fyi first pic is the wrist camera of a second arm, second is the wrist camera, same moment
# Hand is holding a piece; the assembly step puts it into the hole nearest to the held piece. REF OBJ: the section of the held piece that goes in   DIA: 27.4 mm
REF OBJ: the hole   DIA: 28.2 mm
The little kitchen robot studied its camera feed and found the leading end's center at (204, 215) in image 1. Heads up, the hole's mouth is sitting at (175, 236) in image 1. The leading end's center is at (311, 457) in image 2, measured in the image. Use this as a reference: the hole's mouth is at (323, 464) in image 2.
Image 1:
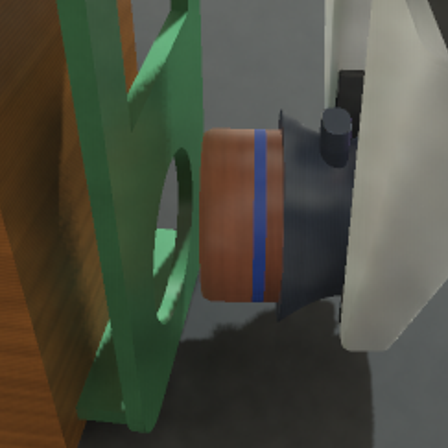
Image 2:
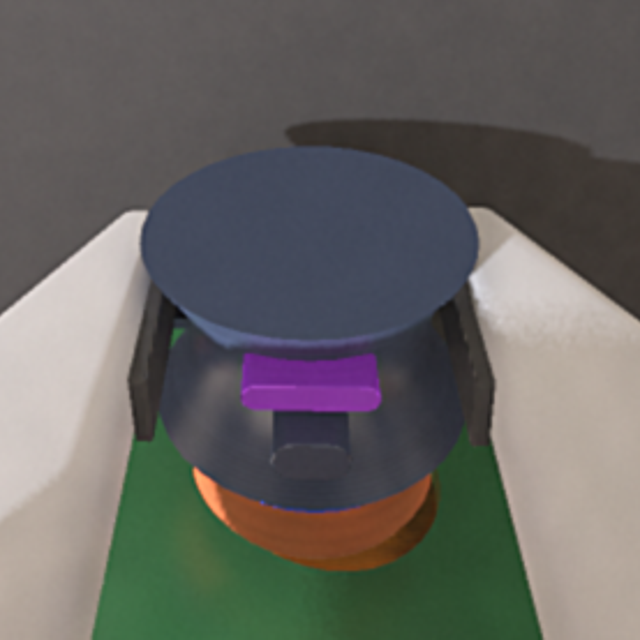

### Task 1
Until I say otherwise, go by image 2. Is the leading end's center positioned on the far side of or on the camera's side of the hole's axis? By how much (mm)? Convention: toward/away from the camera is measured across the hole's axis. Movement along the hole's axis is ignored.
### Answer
3.5 mm to the camera's side

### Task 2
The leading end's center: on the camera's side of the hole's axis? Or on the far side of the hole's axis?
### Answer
camera's side

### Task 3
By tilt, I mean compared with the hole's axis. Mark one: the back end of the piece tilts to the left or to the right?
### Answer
left

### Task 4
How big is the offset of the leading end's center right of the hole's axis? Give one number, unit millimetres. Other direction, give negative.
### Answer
-1.5

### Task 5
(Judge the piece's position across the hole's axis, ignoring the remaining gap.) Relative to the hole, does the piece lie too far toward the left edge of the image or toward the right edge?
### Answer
It lies too far toward the left edge.

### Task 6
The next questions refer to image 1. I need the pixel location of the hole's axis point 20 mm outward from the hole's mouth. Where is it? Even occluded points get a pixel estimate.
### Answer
(299, 249)

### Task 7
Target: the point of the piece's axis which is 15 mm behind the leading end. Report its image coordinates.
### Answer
(298, 217)

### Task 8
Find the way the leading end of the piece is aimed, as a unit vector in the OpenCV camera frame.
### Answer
[-1.00, -0.01, -0.09]

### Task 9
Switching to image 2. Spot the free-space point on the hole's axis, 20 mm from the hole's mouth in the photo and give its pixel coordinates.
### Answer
(345, 335)

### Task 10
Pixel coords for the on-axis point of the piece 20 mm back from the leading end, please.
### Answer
(308, 320)

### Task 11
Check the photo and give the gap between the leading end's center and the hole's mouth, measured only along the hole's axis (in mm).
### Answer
4.4

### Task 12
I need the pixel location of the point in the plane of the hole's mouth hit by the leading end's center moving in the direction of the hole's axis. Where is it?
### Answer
(306, 484)

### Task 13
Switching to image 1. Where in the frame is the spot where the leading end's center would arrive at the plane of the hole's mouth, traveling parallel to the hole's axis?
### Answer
(176, 212)
